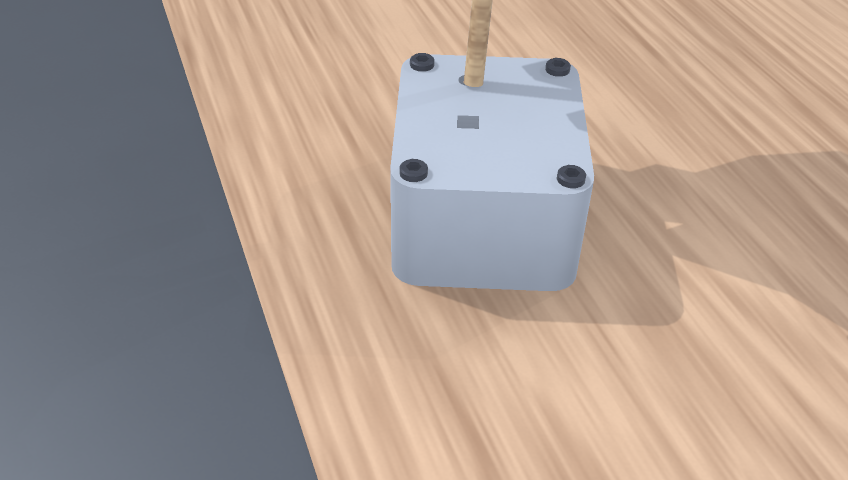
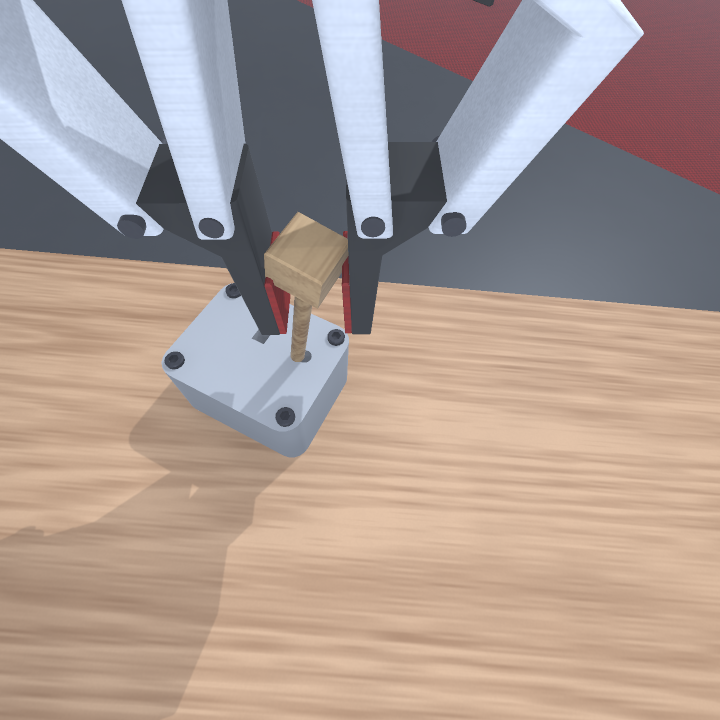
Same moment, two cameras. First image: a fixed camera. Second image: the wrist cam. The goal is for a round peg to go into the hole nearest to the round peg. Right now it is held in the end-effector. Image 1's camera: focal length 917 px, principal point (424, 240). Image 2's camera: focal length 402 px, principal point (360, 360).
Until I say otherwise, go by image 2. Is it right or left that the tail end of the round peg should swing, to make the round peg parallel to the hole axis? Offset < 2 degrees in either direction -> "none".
Left
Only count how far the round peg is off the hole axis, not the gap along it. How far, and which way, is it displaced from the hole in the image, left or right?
2 mm left
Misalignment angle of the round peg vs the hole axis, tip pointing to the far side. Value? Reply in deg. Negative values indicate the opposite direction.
+8
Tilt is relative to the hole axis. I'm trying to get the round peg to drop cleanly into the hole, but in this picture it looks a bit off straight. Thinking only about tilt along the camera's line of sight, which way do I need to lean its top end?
Away from the camera
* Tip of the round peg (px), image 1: (473, 83)
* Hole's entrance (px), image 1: (468, 80)
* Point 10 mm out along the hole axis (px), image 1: (470, 46)
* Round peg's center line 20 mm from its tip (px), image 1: (481, 8)
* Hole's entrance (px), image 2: (304, 356)
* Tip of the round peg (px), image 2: (297, 355)
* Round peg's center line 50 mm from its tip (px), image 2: (305, 281)
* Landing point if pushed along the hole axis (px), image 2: (297, 356)
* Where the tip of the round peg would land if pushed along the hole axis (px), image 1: (473, 85)
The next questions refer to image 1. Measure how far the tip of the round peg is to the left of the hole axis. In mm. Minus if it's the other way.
-1
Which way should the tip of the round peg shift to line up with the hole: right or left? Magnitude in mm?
Left, 1 mm
